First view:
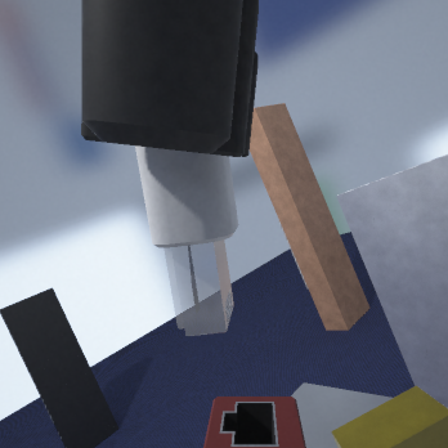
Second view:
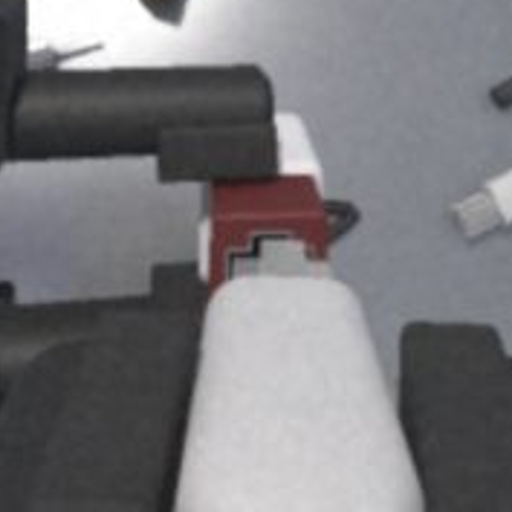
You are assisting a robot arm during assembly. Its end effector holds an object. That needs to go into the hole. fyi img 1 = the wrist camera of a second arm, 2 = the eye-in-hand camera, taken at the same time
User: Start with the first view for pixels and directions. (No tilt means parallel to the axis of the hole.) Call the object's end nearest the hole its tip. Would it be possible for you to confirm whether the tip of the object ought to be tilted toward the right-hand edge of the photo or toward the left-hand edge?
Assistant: It ought to be tilted toward the left-hand edge.
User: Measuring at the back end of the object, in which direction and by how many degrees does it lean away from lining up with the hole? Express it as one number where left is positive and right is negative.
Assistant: +8°
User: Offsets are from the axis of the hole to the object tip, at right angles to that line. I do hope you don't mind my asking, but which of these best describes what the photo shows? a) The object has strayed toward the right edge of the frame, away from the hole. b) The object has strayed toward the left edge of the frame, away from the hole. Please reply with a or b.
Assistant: b
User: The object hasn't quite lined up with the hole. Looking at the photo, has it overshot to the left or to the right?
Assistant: It has overshot to the left.
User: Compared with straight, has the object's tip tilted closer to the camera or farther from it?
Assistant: Farther from the camera.
